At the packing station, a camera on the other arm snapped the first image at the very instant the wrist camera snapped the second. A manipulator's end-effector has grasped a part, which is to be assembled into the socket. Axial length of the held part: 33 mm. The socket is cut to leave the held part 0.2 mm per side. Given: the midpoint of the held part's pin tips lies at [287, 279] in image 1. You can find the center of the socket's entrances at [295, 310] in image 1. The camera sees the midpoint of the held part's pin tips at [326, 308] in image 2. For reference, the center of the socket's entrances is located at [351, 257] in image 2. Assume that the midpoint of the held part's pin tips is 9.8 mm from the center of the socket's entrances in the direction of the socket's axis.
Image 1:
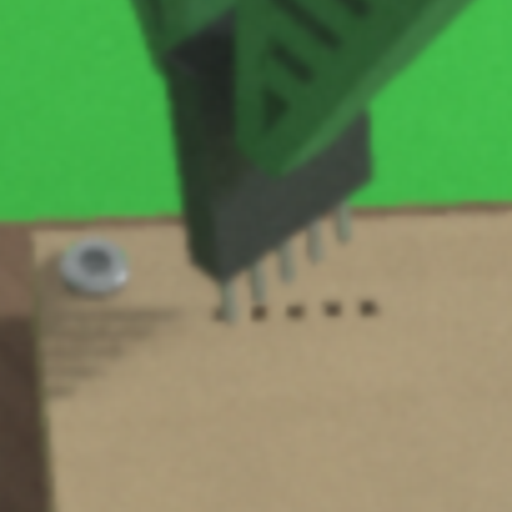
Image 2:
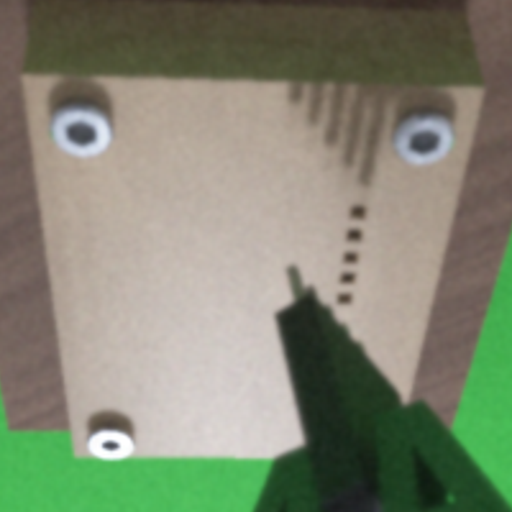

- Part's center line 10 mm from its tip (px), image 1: [280, 202]
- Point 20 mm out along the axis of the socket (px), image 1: [313, 175]
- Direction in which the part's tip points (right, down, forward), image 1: [0.09, 0.63, 0.77]
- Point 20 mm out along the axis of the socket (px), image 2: [365, 392]
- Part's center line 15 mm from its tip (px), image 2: [353, 404]
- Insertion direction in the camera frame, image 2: [-0.04, -0.78, 0.62]
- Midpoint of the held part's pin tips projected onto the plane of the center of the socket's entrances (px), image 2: [320, 245]
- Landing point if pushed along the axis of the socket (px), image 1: [279, 342]
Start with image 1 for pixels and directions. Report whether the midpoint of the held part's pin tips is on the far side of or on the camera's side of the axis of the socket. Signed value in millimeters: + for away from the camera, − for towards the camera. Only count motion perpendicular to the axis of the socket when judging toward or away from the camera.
-4
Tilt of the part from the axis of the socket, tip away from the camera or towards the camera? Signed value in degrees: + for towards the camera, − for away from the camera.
5
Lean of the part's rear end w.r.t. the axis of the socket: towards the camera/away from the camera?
Away
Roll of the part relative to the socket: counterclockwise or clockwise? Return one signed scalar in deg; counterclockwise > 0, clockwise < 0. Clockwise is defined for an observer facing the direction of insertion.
36
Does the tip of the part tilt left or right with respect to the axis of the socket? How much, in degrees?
9° right
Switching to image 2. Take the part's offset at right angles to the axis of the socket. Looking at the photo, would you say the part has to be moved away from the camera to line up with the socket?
Yes
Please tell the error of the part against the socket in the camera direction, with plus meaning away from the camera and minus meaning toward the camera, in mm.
-3 mm
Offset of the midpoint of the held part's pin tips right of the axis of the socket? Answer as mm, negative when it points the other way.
-3
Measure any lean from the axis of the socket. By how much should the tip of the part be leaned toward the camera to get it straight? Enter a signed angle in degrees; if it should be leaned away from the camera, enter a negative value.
7°
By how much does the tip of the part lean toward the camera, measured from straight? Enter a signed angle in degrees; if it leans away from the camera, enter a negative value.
-7°
